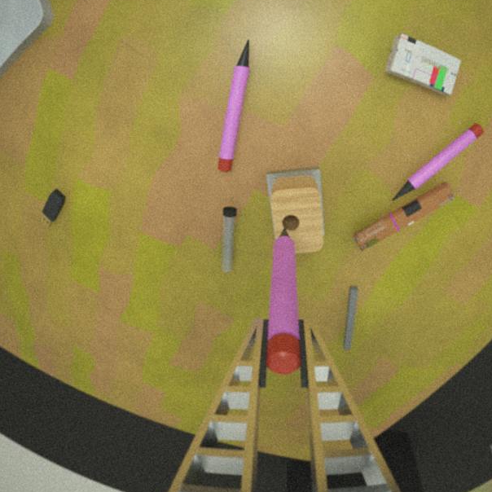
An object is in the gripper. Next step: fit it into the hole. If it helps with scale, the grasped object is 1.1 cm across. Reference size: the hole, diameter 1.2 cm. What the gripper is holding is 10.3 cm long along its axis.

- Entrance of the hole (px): [290, 223]
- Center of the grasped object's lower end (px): [284, 228]
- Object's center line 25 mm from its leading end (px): [284, 248]
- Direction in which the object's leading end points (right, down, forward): [-0.04, -0.56, 0.83]
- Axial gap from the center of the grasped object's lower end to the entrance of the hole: 32 mm
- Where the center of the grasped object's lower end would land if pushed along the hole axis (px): [284, 209]
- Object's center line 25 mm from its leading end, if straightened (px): [284, 248]
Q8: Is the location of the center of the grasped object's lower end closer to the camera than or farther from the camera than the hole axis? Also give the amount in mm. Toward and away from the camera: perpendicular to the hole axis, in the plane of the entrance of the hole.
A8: 10 mm closer
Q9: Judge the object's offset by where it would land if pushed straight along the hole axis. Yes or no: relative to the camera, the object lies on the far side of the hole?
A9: No
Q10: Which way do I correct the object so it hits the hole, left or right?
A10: right
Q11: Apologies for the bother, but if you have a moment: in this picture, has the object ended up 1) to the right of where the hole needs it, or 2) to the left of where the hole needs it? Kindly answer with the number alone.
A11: 2
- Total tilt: 0 degrees
